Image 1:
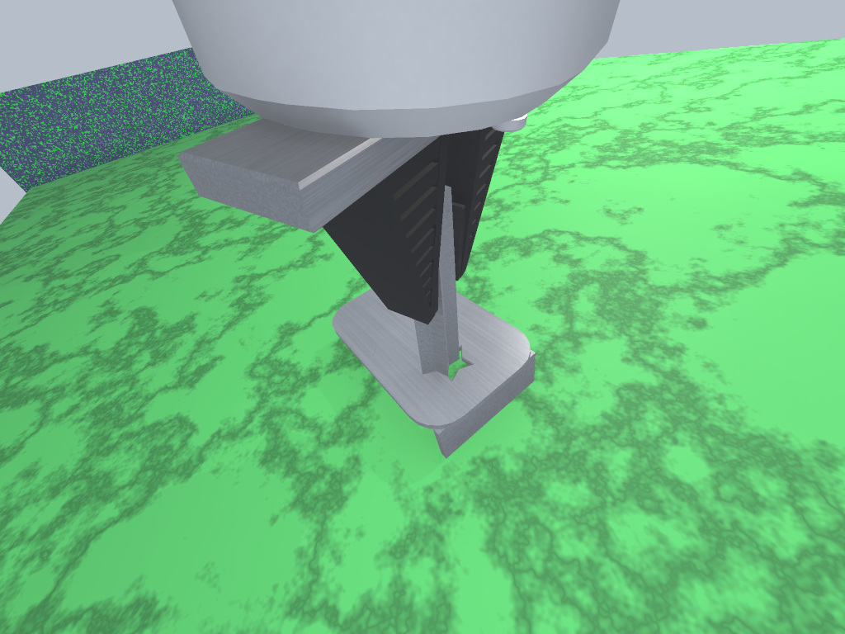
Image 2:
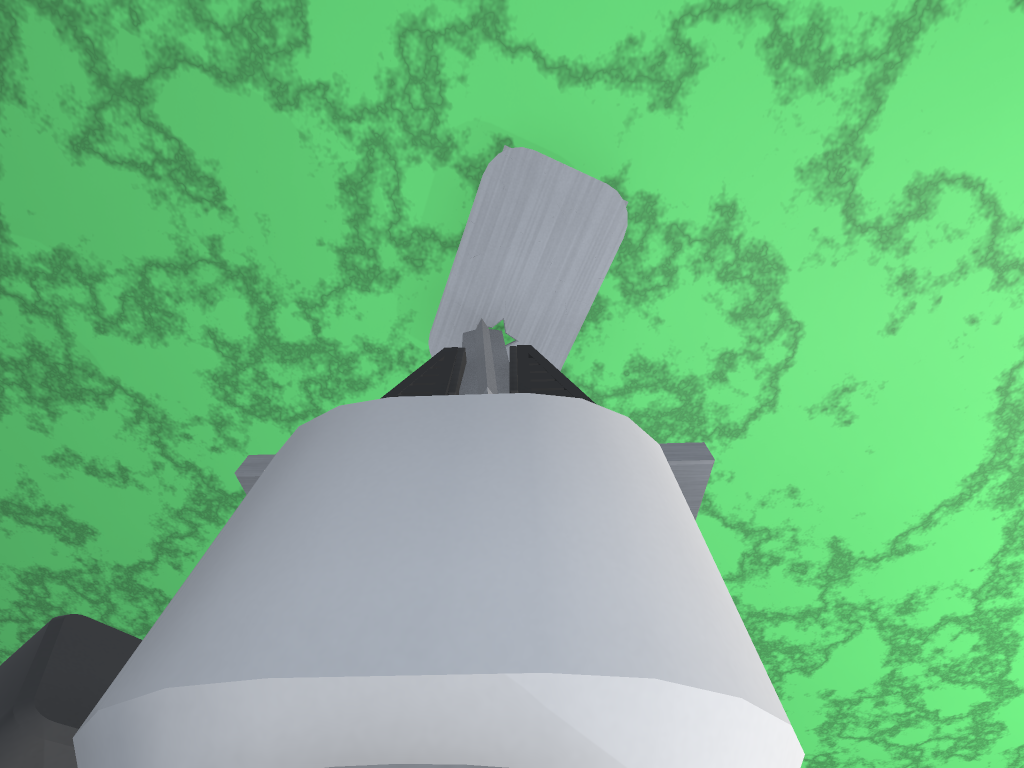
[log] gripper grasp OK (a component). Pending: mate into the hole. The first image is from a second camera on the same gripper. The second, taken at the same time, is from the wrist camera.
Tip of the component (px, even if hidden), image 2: [482, 337]

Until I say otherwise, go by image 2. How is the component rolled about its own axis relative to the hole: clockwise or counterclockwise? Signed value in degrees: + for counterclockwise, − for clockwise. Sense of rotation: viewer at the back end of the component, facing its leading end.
24

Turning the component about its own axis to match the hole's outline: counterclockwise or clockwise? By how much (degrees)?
Clockwise, 24°
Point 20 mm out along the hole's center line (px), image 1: [441, 324]
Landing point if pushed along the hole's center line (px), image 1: [439, 369]
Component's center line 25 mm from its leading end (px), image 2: [484, 360]
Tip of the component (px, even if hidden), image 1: [438, 363]
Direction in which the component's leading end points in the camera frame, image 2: [-0.09, -0.41, 0.91]

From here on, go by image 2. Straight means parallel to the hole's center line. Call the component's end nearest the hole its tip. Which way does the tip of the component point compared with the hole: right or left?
Left
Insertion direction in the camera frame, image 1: [0.20, 0.72, 0.66]
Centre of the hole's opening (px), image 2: [495, 339]

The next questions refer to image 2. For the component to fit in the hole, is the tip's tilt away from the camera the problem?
No
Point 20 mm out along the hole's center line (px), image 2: [492, 354]
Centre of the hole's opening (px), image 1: [449, 361]
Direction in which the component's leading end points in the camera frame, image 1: [0.10, 0.77, 0.63]
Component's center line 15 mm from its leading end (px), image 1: [435, 333]
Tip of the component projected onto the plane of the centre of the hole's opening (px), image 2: [483, 335]
